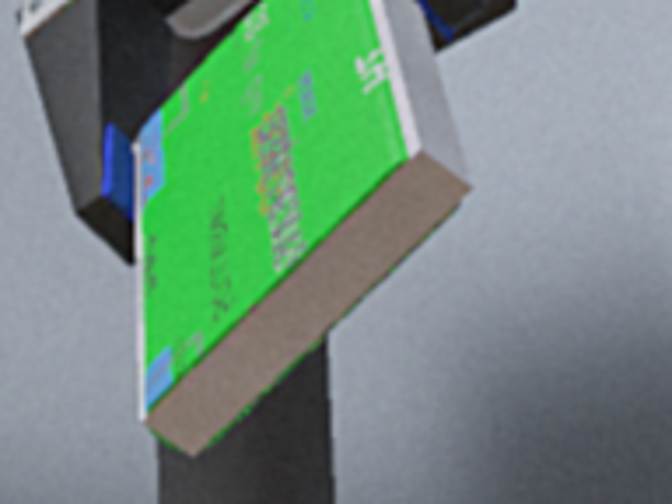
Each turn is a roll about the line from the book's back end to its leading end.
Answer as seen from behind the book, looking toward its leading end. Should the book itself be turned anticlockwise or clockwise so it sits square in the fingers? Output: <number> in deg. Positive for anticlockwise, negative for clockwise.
+9.1
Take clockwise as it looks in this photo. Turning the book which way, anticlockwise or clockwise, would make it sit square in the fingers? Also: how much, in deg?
Clockwise, 9.1 degrees
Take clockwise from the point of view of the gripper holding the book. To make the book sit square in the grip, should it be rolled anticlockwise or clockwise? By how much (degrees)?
Anticlockwise, 9.1 degrees
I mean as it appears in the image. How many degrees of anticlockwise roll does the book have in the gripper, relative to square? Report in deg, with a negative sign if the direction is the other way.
+9.1
